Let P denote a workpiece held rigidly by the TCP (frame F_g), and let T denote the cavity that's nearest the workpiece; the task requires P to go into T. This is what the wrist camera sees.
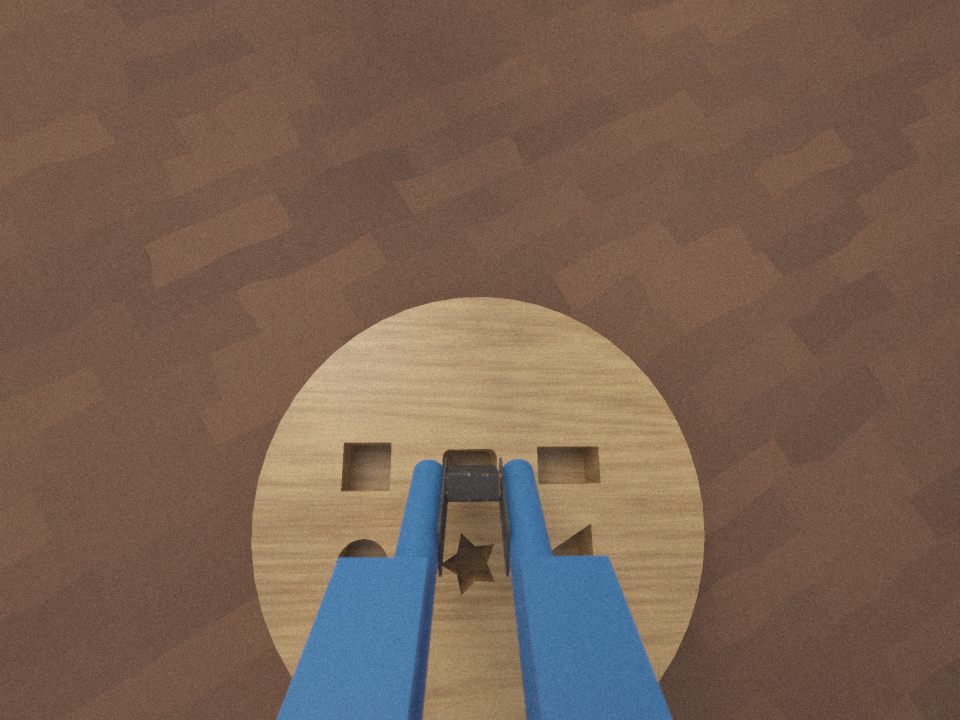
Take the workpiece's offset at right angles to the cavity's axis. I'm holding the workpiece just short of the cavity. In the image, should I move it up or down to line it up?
up
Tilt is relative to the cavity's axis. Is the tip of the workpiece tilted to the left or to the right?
The tip is tilted to the right.
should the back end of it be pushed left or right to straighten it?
right
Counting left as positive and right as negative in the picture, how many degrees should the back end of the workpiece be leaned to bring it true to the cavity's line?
-4.8°
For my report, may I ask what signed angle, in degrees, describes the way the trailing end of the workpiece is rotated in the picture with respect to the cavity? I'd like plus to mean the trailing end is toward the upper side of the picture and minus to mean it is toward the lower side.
-4.9°
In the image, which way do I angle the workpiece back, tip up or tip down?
Tip down
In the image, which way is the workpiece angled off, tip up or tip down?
Tip up
